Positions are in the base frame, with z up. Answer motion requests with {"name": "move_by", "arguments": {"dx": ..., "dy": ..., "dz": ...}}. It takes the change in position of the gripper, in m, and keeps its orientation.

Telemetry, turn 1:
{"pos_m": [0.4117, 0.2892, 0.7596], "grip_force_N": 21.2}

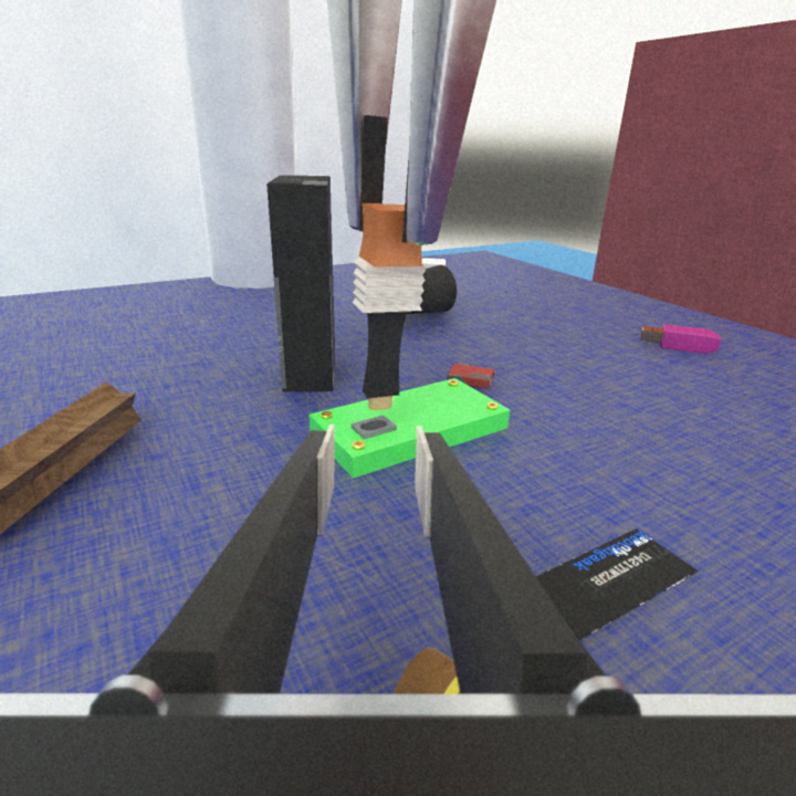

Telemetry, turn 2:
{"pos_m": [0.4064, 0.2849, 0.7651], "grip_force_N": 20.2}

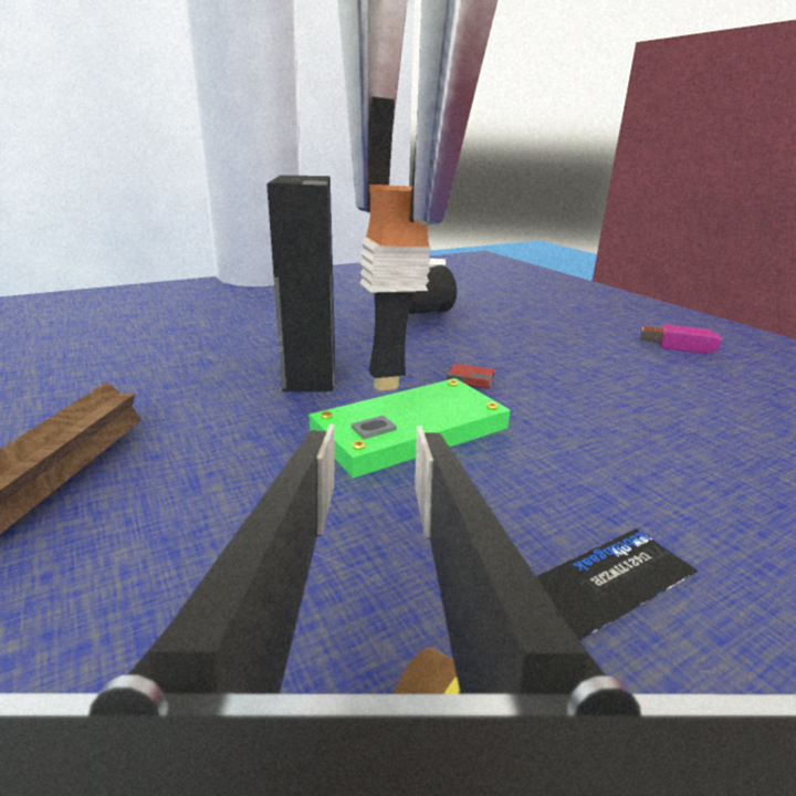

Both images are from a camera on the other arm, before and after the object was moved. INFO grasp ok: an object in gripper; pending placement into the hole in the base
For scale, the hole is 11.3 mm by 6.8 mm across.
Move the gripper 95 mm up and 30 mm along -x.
{"name": "move_by", "arguments": {"dx": -0.0300, "dy": 0.0000, "dz": 0.0950}}
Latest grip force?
20.2 N
